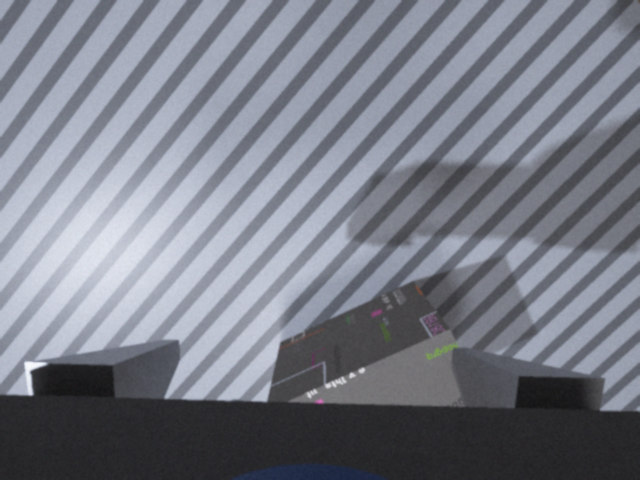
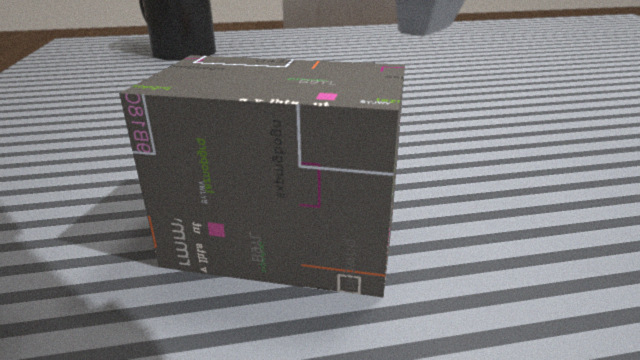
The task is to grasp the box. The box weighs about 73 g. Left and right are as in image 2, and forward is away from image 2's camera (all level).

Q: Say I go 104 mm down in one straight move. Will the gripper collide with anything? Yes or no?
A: Yes
